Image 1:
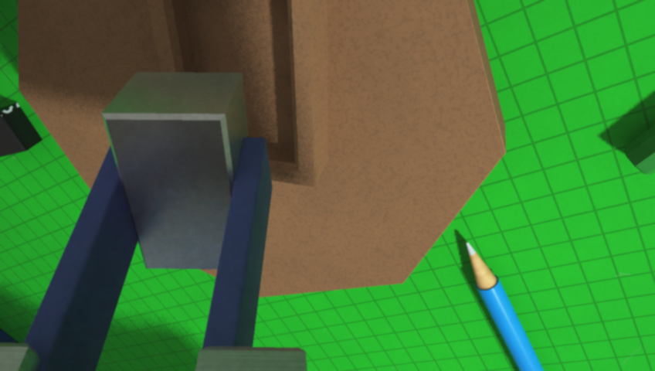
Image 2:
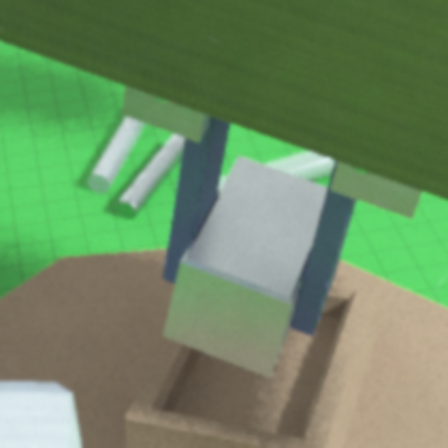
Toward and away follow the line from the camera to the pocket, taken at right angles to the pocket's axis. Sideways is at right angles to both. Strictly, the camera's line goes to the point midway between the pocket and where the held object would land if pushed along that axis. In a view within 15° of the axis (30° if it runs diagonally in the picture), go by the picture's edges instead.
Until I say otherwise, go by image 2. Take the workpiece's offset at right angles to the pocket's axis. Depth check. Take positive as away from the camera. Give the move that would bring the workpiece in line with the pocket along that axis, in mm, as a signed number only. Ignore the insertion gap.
+8
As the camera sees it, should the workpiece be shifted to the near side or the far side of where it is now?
the far side
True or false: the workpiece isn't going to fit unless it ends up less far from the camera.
False
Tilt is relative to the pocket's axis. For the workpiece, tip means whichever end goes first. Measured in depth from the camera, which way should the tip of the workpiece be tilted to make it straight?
Toward the camera
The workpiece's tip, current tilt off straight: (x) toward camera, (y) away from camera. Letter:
y
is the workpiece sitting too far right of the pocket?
no
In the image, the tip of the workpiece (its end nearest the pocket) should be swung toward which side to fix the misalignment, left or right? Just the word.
right
